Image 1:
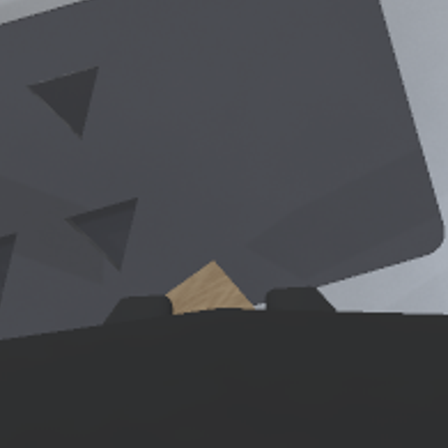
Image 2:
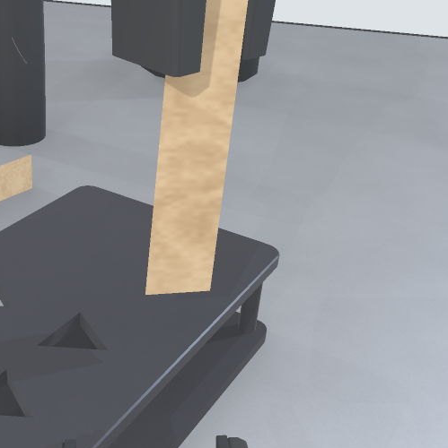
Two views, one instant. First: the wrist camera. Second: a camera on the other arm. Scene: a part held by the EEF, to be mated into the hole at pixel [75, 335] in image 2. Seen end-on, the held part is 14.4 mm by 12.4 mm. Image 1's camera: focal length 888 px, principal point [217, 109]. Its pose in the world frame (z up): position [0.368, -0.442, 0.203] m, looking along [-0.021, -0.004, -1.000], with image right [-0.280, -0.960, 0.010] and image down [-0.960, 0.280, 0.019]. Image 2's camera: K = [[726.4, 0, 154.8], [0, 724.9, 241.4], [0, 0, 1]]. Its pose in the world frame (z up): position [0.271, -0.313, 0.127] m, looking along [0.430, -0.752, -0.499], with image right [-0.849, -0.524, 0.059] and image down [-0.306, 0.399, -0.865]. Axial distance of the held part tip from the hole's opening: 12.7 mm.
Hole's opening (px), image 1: [107, 229]
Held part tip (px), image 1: [194, 301]
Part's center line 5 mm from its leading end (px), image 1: [196, 306]
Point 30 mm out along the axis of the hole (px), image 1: [86, 257]
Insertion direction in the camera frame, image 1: [-0.01, -0.02, 1.00]
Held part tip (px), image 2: [171, 283]
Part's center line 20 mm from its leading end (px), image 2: [181, 196]
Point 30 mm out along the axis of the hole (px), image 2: [75, 214]
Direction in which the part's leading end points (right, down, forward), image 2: [-0.09, 0.92, 0.39]
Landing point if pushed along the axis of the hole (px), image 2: [167, 331]
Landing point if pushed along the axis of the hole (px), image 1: [195, 286]

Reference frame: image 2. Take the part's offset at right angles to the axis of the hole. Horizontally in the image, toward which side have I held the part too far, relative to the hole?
The right.

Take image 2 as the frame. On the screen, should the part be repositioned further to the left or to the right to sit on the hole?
It should be repositioned further to the left.

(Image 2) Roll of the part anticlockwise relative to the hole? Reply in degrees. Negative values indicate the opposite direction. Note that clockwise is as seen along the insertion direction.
18

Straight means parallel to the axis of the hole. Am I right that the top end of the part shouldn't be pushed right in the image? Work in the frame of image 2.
Yes

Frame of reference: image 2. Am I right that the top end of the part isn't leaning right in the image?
No

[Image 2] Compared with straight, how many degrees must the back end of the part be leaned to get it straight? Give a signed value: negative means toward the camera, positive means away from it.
-7°

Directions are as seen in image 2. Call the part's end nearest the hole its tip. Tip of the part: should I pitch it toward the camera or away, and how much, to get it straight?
Away, 7°

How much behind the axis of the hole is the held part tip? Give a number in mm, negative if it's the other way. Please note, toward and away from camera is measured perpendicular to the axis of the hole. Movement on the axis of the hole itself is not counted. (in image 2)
3

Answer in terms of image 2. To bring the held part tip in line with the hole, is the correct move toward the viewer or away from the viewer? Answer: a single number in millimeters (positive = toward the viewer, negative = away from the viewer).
3

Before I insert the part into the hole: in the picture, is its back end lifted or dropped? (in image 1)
Lifted

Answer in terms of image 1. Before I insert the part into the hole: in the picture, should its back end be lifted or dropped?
Dropped

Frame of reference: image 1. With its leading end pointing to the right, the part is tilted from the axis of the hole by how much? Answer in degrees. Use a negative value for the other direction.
-6
